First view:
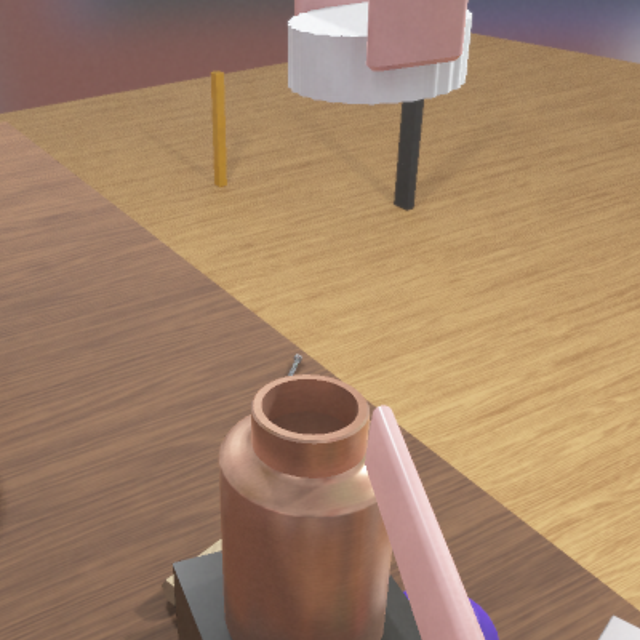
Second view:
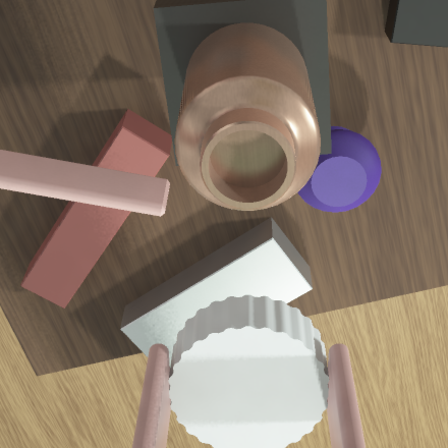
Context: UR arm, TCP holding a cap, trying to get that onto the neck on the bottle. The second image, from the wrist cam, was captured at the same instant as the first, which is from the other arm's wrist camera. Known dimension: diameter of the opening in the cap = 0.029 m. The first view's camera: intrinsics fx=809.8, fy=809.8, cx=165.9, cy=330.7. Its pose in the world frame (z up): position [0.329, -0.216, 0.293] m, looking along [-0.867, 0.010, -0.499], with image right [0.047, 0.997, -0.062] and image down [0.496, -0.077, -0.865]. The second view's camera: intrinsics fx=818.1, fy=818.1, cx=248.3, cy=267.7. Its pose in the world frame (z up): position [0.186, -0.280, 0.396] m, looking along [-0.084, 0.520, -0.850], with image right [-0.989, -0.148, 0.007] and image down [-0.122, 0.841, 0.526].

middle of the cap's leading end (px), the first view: (374, 80)
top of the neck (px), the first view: (309, 405)
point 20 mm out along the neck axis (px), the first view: (311, 333)
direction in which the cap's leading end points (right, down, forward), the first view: [0.08, 0.86, 0.51]
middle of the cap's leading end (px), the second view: (249, 359)
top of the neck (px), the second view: (248, 167)
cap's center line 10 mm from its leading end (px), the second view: (249, 388)
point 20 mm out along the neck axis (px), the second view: (248, 198)
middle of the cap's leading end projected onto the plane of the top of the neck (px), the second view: (247, 201)
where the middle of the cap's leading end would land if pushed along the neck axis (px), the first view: (353, 398)
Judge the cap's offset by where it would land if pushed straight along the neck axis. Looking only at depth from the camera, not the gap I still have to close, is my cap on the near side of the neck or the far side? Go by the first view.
It's on the far side.
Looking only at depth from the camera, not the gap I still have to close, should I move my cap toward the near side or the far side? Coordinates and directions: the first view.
Toward the near side.
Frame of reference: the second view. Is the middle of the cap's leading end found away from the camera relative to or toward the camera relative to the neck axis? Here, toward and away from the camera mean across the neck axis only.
away
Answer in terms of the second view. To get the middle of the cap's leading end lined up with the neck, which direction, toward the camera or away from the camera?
toward
